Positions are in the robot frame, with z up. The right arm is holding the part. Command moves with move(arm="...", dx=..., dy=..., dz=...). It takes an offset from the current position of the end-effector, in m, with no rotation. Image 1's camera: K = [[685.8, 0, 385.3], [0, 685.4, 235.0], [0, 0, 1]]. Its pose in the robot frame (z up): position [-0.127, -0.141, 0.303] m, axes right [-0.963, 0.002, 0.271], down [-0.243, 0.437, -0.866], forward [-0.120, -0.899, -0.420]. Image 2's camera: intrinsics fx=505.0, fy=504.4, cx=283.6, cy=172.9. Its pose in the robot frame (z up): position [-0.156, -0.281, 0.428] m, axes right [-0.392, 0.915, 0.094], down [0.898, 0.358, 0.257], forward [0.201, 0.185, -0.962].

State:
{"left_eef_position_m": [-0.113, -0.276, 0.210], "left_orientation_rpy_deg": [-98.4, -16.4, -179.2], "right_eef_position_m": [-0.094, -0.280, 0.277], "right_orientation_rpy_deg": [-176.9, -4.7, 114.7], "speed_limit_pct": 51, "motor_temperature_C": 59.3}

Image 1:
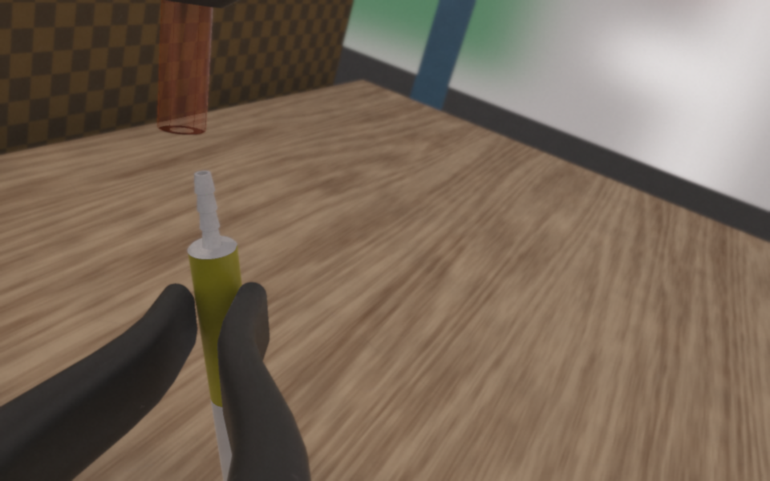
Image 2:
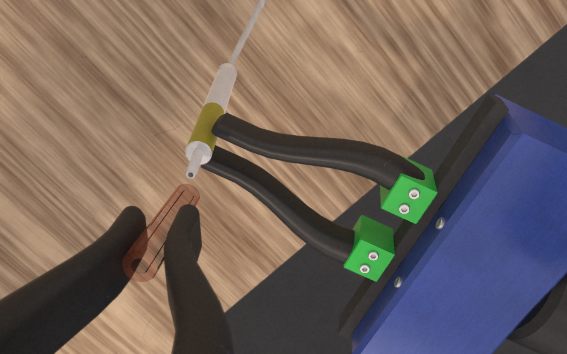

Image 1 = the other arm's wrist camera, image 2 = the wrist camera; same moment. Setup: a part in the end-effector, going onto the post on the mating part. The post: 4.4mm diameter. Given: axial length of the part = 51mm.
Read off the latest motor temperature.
59.3 C
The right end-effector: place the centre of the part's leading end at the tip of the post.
move(arm="right", dx=-0.005, dy=-0.001, dz=-0.009)
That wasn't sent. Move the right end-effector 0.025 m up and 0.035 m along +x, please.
move(arm="right", dx=0.035, dy=0.000, dz=0.025)
